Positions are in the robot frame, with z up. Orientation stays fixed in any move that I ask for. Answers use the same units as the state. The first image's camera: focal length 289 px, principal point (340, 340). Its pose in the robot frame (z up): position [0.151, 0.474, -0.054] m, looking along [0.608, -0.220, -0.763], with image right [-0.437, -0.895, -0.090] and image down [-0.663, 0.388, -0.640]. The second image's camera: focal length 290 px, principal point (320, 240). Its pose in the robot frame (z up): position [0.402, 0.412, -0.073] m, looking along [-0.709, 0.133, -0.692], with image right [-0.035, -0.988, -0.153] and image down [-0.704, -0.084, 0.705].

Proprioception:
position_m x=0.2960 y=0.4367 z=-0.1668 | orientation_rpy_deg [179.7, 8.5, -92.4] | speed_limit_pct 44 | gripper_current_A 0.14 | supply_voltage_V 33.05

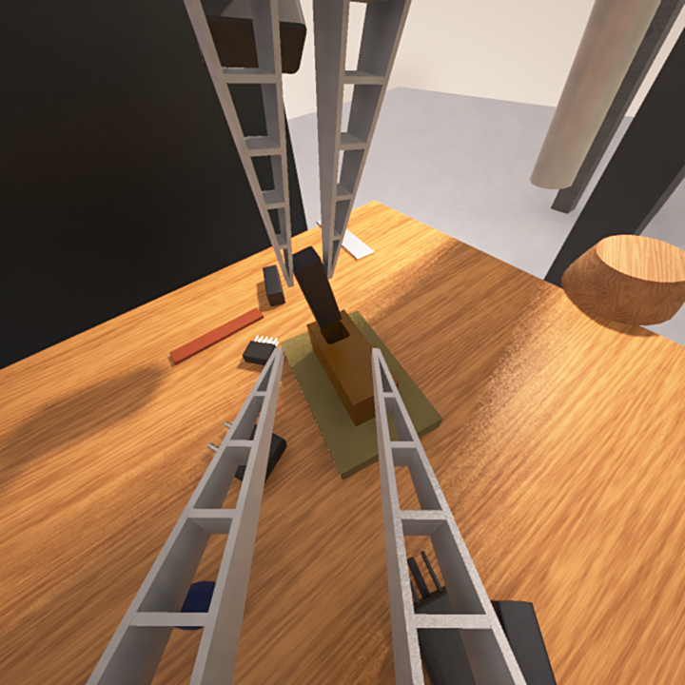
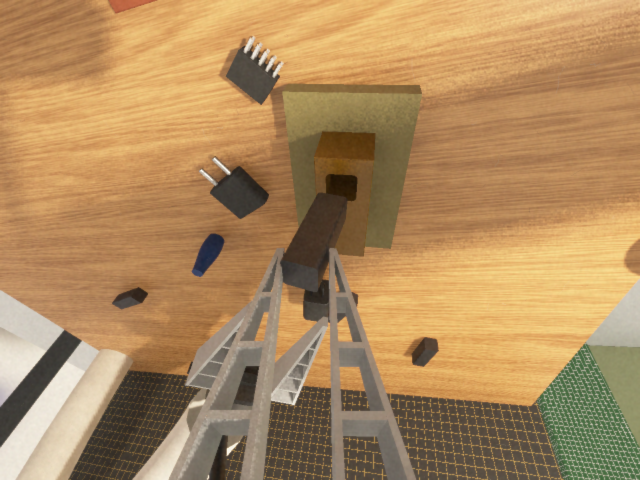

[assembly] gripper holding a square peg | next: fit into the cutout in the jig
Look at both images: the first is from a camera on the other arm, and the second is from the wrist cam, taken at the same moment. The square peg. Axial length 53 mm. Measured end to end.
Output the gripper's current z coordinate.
-0.1668
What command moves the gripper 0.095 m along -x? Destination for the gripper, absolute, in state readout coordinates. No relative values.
x=0.2010 y=0.4367 z=-0.1668
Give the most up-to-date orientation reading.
[179.7, 8.5, -92.4]
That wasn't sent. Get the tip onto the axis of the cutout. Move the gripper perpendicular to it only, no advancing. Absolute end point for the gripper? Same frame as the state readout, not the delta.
x=0.2959 y=0.4332 z=-0.1668
